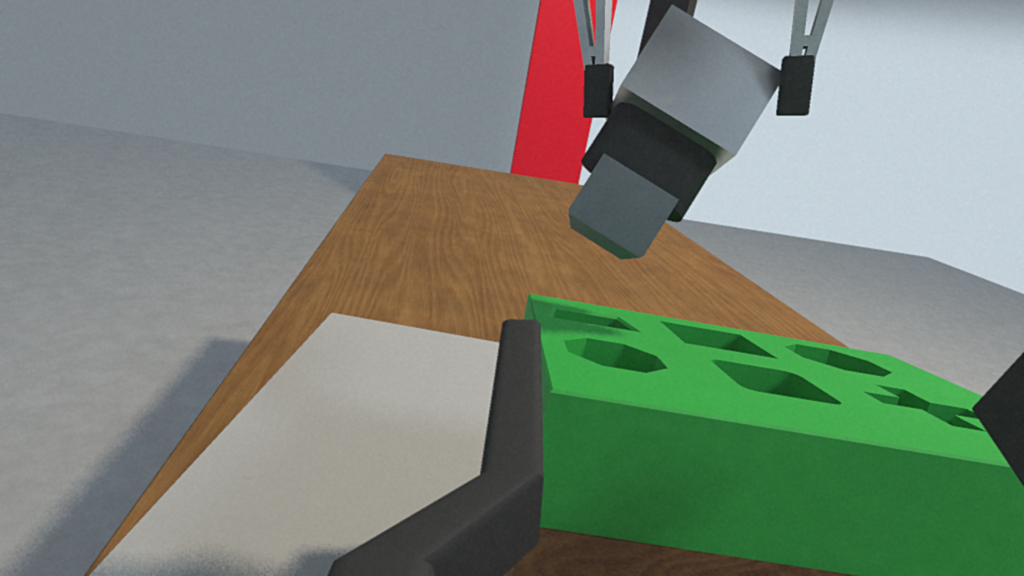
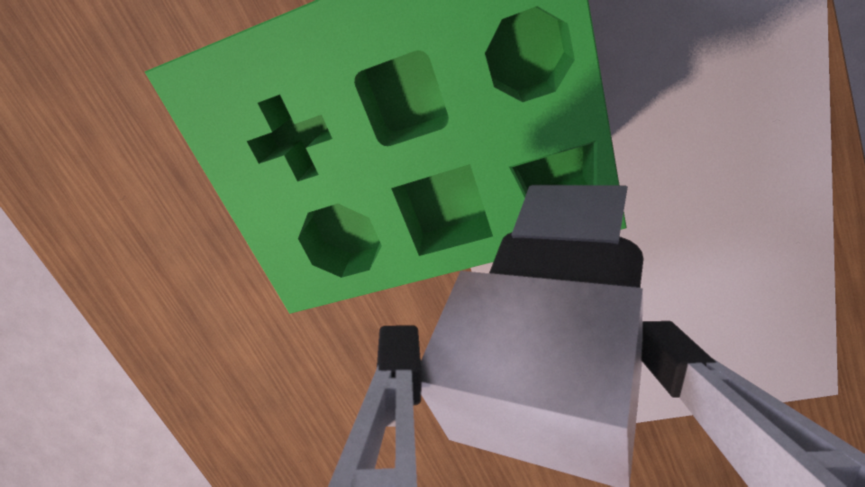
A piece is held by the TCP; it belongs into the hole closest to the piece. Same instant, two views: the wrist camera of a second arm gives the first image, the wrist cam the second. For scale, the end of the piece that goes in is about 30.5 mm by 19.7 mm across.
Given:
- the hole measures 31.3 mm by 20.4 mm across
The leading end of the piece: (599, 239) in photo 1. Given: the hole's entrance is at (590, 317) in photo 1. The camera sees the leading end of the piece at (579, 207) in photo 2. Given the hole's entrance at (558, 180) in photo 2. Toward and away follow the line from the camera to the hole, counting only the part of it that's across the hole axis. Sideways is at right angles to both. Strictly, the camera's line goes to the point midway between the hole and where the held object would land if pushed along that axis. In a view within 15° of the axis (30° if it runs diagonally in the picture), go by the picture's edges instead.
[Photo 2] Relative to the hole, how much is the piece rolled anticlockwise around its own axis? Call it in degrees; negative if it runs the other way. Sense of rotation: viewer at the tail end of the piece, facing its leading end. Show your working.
Across its leading end, its midline runs from (537, 206) to (624, 208)
Matched to the hole, that would run from (538, 209) to (624, 204)
So it's rolled about 6° clockwise
So: -6
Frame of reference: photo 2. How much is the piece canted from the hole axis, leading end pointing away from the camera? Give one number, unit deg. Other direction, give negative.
-8
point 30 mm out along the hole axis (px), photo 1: (606, 237)
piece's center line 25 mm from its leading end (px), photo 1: (635, 182)
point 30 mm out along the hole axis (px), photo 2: (573, 212)
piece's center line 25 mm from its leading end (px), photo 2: (565, 261)
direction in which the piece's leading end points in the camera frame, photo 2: [0.36, -0.71, 0.61]
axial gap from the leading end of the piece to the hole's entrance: 28.9 mm
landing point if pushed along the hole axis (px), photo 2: (564, 176)
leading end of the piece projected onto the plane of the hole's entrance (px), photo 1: (584, 316)
